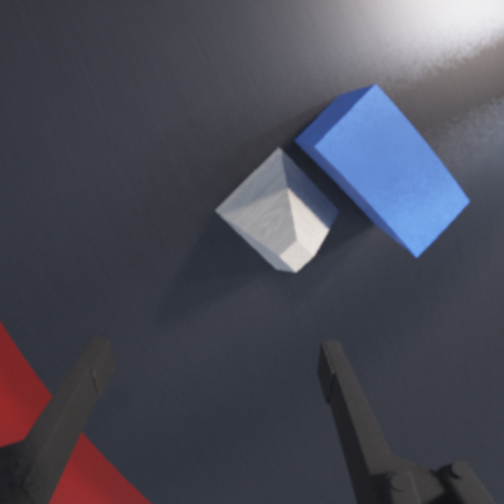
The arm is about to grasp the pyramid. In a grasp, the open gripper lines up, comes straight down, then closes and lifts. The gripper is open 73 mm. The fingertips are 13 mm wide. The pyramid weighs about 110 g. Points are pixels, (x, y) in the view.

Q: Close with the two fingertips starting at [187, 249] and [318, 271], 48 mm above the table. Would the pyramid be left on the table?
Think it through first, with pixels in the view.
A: Way in: clear.
The fingers overlap it by 23 mm from their tips.
They meet a corner or a slope.
That's too steep for friction to hold.
Answer: Yes
